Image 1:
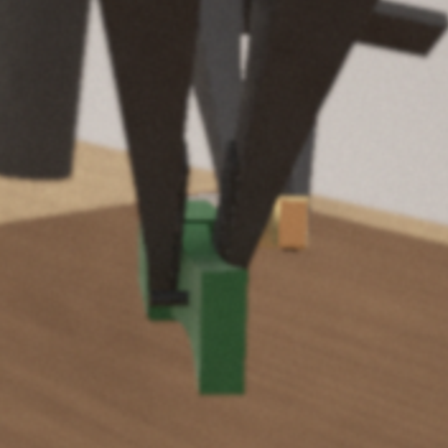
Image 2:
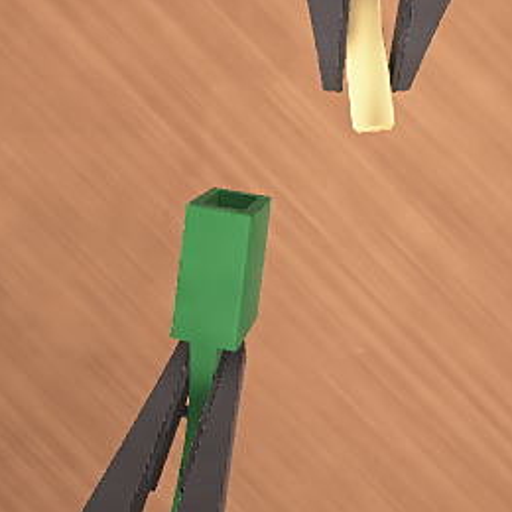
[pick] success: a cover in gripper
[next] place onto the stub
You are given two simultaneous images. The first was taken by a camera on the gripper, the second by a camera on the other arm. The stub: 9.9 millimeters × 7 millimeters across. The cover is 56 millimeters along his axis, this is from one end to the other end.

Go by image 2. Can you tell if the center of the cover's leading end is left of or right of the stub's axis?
Left

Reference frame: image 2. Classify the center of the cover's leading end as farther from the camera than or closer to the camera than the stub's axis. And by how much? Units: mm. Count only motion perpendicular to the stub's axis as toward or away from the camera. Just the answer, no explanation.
7 mm farther

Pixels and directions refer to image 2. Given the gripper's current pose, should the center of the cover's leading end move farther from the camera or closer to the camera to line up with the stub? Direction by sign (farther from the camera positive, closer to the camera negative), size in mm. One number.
-7

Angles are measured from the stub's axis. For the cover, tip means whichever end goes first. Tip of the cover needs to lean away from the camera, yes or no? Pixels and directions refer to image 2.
Yes

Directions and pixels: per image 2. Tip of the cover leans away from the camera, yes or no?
No

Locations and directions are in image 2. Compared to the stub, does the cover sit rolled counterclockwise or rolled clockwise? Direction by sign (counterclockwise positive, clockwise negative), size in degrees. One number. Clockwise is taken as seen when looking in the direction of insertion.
3

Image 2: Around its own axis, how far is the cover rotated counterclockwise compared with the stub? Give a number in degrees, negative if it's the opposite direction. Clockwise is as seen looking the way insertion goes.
3

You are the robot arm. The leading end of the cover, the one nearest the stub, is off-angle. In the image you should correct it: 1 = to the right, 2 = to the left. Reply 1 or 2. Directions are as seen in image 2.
2

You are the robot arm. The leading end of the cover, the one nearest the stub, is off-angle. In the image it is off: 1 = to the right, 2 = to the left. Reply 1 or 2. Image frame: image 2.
1

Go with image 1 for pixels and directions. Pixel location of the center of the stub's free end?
(292, 223)

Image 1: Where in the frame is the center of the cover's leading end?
(174, 243)

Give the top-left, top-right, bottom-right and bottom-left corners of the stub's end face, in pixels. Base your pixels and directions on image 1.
(279, 199), (307, 200), (305, 246), (277, 245)

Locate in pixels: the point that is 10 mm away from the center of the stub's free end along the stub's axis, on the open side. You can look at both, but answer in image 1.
(319, 223)

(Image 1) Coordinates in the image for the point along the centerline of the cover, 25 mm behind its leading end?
(190, 273)

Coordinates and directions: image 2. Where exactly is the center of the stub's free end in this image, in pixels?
(374, 130)

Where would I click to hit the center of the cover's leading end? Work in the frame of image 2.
(231, 200)

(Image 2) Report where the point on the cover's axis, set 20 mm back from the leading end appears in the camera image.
(218, 308)

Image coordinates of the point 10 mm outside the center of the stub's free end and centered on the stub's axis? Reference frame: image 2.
(381, 189)

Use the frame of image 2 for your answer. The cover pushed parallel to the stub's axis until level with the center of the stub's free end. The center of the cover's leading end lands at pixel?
(227, 145)

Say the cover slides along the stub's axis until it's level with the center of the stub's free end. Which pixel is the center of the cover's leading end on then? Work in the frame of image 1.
(156, 241)
